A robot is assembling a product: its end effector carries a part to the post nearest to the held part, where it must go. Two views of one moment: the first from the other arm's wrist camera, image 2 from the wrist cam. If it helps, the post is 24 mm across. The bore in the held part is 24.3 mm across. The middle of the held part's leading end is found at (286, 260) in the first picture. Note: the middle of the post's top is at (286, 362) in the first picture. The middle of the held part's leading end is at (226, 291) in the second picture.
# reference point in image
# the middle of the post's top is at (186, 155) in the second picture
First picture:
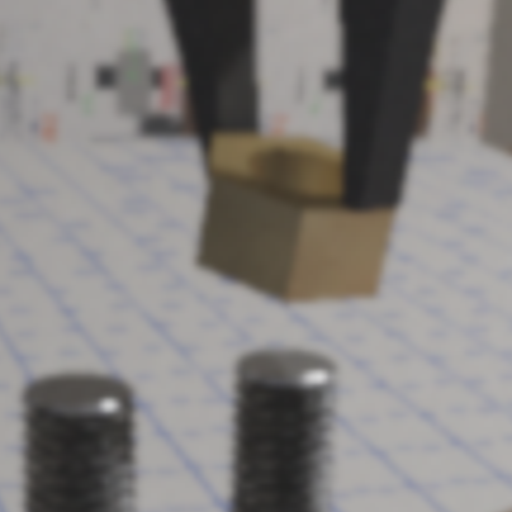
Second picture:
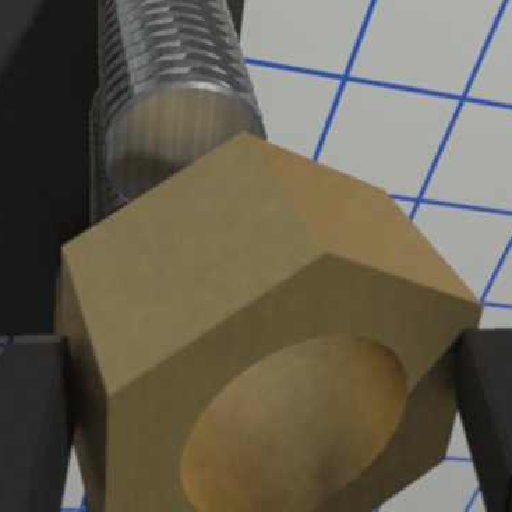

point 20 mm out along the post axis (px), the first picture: (290, 273)
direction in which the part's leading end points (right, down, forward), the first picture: [-0.20, 0.84, 0.50]
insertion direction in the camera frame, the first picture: [-0.06, 0.93, 0.36]
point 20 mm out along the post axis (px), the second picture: (202, 253)
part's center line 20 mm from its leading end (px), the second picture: (297, 429)
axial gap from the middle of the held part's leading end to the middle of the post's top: 0.024 m
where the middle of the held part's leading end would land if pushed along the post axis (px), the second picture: (203, 170)
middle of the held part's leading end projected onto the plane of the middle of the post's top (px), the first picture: (282, 367)
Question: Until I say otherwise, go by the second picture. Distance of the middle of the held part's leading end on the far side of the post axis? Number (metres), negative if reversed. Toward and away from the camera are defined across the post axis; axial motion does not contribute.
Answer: +0.003
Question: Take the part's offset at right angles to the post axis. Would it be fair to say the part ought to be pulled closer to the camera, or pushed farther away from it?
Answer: pulled
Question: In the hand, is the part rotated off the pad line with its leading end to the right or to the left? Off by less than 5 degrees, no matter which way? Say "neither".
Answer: left
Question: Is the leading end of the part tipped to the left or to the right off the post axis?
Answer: left
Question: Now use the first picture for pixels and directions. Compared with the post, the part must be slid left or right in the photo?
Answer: Right
